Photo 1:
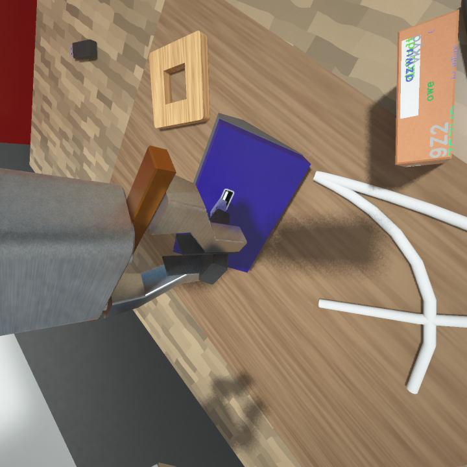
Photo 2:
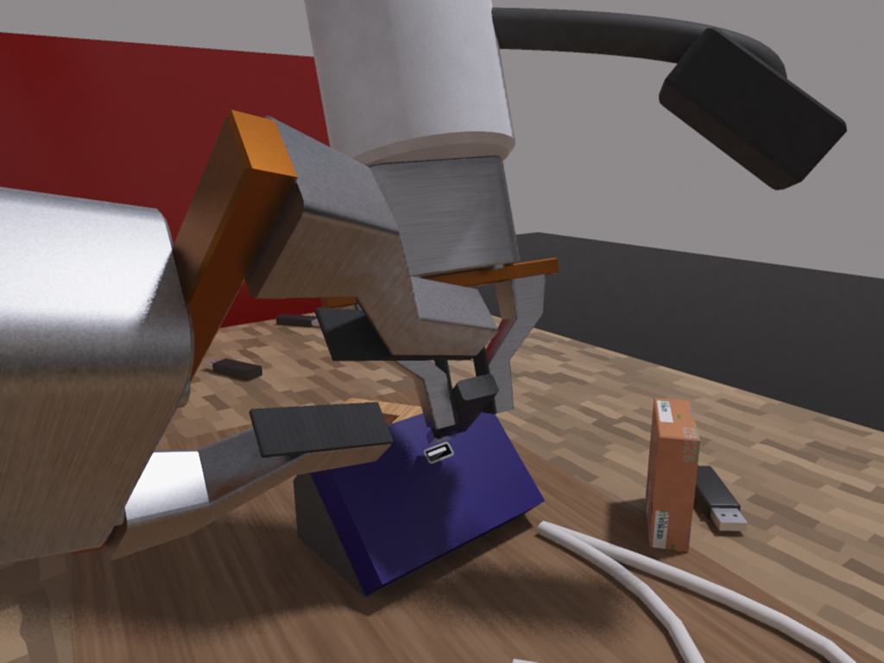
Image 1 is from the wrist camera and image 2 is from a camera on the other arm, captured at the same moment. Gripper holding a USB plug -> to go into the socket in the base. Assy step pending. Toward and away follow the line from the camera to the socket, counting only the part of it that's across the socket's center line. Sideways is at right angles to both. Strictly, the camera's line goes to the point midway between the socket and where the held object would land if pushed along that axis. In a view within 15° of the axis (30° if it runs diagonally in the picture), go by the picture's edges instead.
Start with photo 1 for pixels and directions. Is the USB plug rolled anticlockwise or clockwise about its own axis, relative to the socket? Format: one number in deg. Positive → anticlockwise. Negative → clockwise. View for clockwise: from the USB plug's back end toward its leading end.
-8
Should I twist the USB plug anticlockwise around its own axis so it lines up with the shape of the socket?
Yes
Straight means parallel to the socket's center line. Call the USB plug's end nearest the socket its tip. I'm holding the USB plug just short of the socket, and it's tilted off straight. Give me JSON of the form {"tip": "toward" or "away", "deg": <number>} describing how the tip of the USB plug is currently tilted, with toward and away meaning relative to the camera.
{"tip": "toward", "deg": 11}
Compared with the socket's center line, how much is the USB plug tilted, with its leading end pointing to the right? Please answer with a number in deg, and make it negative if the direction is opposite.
5
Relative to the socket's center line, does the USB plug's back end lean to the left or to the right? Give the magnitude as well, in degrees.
5° left
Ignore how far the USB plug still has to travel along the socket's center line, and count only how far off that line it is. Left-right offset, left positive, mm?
4.6 mm
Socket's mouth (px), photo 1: (225, 199)
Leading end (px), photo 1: (218, 206)
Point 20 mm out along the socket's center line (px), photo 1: (227, 215)
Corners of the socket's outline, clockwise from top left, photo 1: (225, 189), (233, 192), (225, 209), (218, 206)
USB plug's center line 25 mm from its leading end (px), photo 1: (216, 235)
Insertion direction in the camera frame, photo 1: [-0.07, -0.55, 0.84]
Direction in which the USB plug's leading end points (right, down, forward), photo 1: [0.01, -0.69, 0.72]
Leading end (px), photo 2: (439, 437)
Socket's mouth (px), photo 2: (438, 452)
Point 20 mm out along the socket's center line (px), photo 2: (460, 432)
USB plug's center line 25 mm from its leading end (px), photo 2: (457, 414)
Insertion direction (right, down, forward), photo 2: [-0.45, 0.55, 0.71]
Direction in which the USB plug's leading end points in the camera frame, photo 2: [-0.28, 0.50, 0.82]
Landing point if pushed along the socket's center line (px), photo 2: (431, 445)
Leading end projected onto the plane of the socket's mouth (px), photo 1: (218, 200)
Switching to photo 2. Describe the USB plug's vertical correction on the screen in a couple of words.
Move it down
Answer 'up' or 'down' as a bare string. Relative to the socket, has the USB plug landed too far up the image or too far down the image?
up
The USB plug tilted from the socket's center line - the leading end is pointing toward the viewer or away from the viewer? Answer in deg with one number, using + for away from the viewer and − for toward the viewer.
11
